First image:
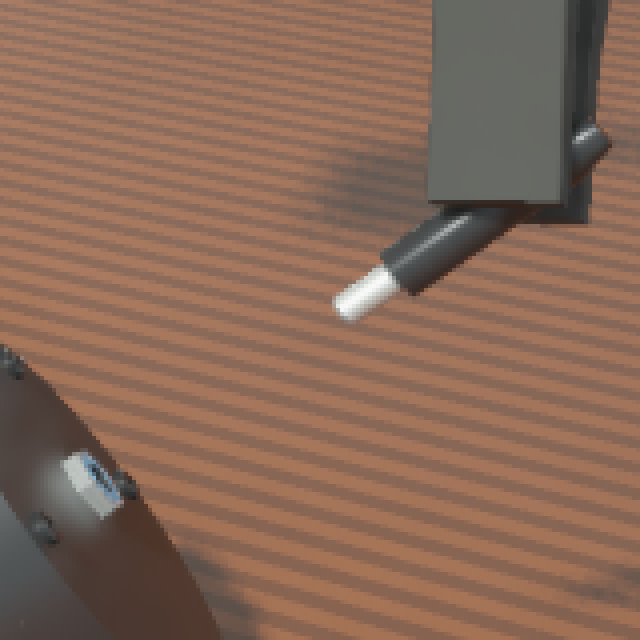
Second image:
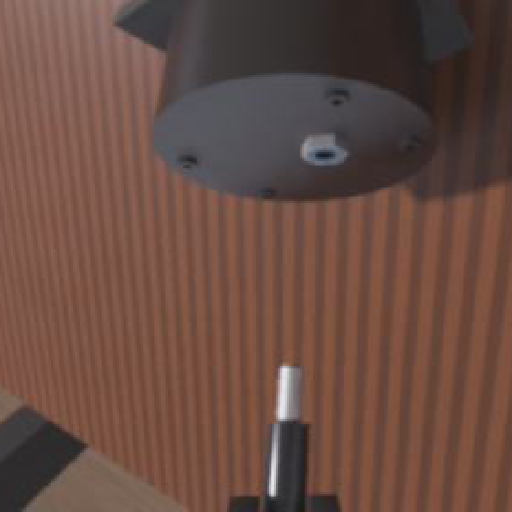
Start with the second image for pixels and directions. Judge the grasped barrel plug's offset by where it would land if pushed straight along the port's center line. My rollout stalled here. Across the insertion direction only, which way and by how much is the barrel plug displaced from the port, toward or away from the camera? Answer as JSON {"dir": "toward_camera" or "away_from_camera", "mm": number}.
{"dir": "away_from_camera", "mm": 2.1}
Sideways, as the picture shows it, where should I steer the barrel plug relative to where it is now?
Further right
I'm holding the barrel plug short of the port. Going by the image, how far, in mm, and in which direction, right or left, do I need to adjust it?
7.7 mm, right
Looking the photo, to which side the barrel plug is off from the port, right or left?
Left
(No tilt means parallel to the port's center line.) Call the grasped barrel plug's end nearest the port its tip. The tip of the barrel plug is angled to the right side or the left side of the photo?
It is angled to the right side.
